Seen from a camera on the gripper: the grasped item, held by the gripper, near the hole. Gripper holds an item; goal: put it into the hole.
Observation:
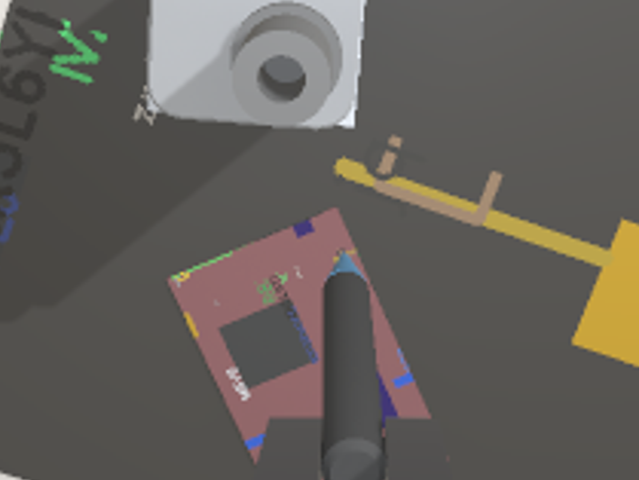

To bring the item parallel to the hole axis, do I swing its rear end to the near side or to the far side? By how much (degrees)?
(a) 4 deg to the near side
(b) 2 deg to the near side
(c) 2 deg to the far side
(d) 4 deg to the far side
c
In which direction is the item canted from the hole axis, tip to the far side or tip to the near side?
far side
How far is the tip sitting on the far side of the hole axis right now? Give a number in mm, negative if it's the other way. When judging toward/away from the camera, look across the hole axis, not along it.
30
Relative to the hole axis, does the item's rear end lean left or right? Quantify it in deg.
1 deg right
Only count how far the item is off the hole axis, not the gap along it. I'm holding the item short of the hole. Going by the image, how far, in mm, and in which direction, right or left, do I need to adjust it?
14 mm, left
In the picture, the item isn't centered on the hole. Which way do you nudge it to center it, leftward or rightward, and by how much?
Leftward, 14 mm
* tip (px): (344, 256)
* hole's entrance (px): (281, 79)
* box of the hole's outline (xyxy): [257, 55, 305, 102]
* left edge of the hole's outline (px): (257, 76)
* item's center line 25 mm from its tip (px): (346, 309)
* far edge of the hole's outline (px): (279, 102)
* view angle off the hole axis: 13 deg
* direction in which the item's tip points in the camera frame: [-0.04, -0.21, 0.98]
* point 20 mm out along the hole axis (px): (274, 105)
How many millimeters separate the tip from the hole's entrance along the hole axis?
Hard to tell from nearly end-on: probably 0 to 15 mm. A side view would help.
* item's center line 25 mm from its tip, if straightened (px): (343, 314)
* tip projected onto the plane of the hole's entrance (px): (344, 242)
